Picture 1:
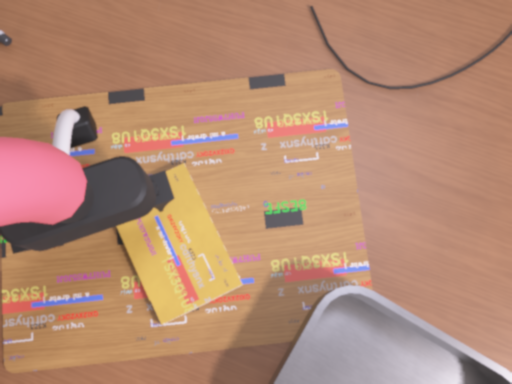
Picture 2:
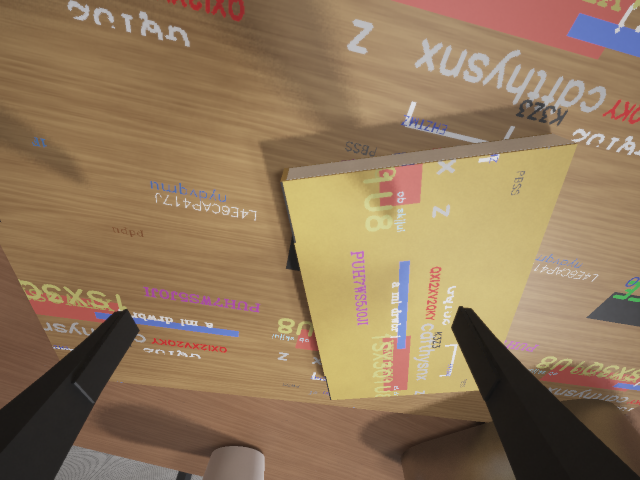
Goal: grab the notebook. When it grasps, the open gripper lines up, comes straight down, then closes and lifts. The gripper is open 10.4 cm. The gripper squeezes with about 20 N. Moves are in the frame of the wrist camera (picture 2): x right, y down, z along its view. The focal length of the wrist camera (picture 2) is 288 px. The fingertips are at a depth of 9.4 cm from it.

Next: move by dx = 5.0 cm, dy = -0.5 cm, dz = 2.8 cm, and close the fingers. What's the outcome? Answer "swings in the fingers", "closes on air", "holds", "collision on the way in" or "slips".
closes on air

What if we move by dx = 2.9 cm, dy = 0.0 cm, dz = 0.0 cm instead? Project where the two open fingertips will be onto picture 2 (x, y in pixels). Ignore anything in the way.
(223, 319) and (544, 316)

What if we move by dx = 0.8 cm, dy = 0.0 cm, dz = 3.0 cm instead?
(198, 300) and (441, 298)
